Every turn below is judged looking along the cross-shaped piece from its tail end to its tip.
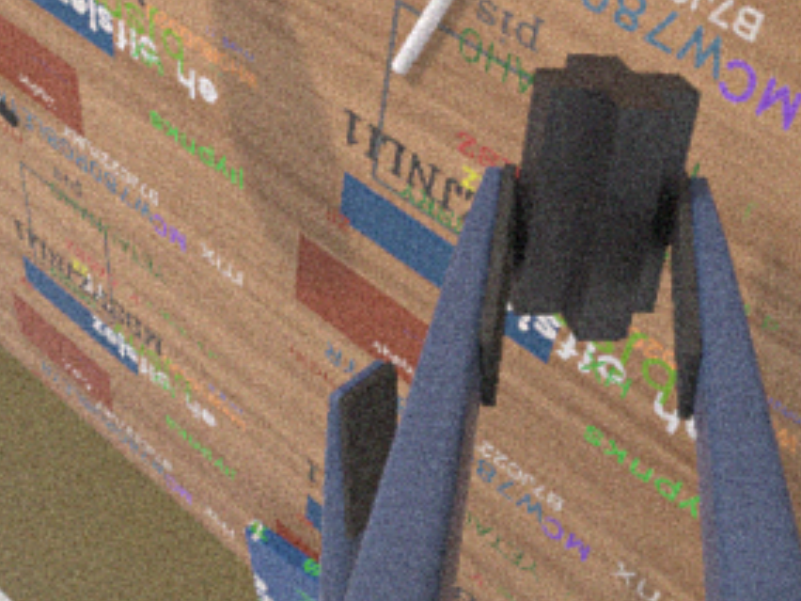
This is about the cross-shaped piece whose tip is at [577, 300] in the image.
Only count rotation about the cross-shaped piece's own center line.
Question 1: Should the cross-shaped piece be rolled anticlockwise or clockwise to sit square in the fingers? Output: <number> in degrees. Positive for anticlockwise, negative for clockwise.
-20
